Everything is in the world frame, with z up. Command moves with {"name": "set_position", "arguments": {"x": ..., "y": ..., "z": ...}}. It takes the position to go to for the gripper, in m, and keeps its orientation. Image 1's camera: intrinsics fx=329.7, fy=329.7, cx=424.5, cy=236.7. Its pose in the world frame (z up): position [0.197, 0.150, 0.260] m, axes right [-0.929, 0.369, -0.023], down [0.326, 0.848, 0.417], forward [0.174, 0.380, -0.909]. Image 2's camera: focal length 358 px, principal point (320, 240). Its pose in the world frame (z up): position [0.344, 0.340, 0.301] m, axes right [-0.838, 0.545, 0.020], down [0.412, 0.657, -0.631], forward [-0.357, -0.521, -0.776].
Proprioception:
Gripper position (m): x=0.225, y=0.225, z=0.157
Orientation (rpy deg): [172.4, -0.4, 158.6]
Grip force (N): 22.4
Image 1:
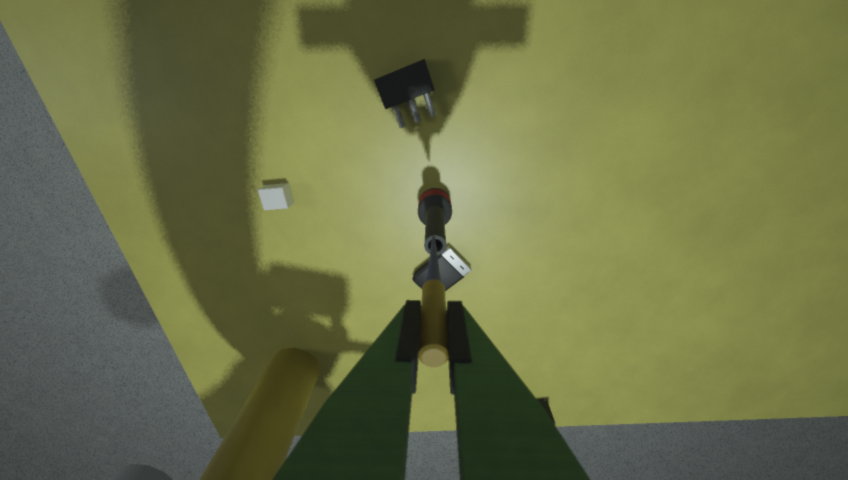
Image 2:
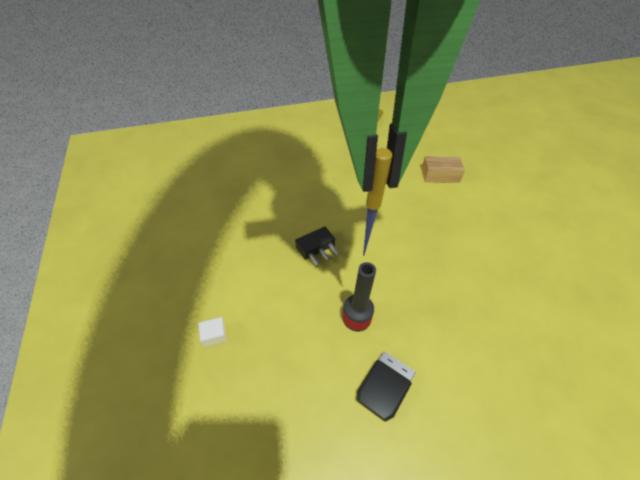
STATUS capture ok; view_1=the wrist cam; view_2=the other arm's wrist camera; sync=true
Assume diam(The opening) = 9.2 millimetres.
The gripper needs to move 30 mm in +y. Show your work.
Now at x=0.225, y=0.225, z=0.157
Move by x=0.000, y=0.030, z=0.000
x: 0.225 + 0.000 = 0.225
y: 0.225 + 0.030 = 0.255
z: 0.157 + 0.000 = 0.157
Final answer: {"name": "set_position", "arguments": {"x": 0.225, "y": 0.255, "z": 0.157}}

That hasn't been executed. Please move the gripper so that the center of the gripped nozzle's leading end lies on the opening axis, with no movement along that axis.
{"name": "set_position", "arguments": {"x": 0.227, "y": 0.234, "z": 0.157}}
